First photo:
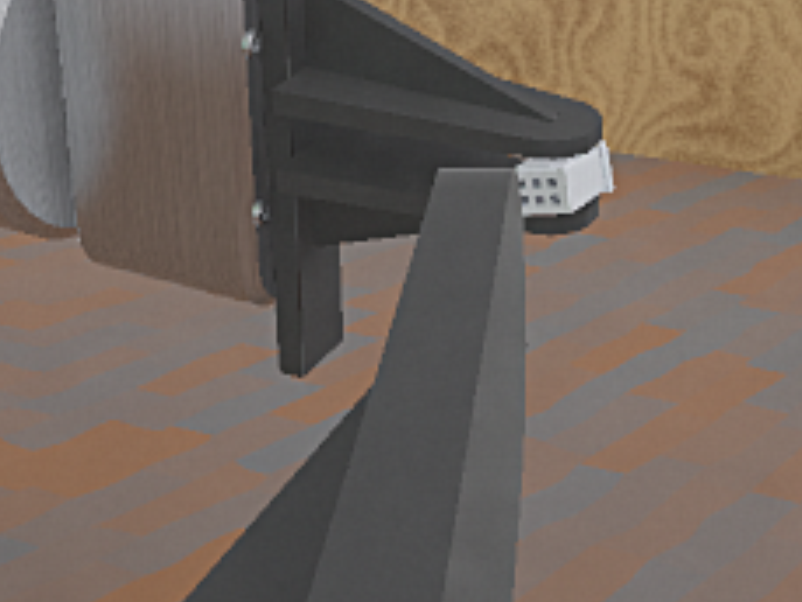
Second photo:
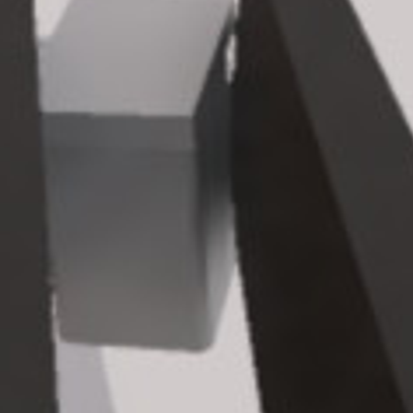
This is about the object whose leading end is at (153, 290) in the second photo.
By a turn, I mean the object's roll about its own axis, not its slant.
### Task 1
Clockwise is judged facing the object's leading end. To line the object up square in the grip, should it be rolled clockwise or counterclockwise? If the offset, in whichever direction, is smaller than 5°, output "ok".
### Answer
clockwise
